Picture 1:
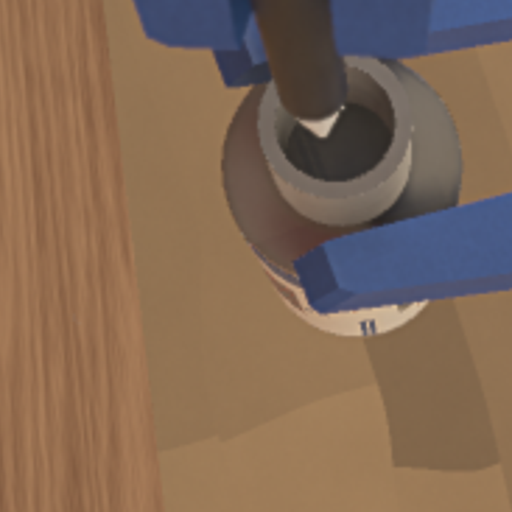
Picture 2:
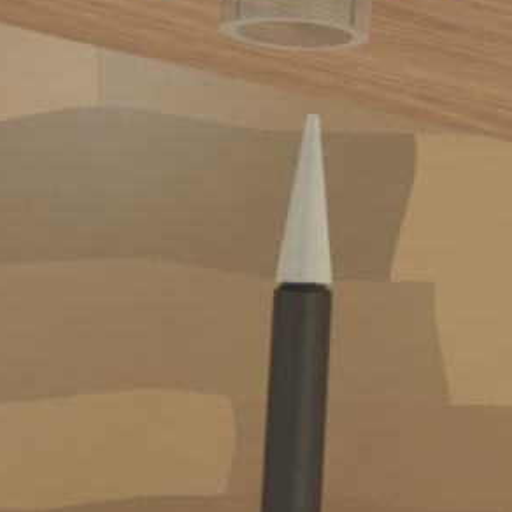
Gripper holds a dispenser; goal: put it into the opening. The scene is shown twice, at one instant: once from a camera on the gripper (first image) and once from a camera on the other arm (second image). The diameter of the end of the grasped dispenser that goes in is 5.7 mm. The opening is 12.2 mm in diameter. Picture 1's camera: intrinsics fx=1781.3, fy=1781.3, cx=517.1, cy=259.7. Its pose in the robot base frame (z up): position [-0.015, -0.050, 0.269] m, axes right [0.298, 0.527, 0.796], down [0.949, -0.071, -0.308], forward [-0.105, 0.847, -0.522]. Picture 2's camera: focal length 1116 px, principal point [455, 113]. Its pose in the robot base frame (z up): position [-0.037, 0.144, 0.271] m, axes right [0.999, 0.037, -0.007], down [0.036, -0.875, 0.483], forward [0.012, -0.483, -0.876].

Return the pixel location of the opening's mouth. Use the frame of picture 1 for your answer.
[335, 122]

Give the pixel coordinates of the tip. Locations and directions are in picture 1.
[322, 131]

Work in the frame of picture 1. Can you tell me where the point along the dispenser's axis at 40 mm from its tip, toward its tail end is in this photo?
[298, 20]

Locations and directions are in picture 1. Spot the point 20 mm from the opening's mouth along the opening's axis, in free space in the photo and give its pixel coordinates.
[327, 76]

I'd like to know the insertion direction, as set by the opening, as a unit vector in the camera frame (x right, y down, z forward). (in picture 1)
[-0.07, 0.13, 0.99]

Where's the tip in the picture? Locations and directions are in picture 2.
[312, 115]

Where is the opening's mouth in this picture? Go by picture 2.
[294, 34]

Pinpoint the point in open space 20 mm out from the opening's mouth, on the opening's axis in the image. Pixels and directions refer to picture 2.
[283, 226]

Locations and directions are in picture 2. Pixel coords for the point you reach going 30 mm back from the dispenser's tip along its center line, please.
[296, 408]

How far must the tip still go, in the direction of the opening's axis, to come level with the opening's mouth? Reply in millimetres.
8.2 mm

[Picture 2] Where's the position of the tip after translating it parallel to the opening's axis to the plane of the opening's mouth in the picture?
[316, 38]

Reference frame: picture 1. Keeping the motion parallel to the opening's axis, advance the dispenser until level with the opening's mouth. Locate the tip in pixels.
[325, 147]

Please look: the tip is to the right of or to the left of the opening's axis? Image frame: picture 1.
left

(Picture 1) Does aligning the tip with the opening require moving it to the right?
yes

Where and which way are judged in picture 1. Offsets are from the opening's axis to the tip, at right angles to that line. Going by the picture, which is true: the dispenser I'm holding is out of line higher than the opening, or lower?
lower

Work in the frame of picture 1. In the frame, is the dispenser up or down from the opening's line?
It's down from the line in the frame.

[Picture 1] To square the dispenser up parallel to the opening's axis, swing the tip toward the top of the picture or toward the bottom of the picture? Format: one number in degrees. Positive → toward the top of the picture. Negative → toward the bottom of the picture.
0

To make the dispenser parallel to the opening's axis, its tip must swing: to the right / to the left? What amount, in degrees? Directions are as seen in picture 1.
0 deg

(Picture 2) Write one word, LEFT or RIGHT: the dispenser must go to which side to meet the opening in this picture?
LEFT

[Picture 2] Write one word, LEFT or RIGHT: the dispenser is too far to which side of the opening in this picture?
RIGHT
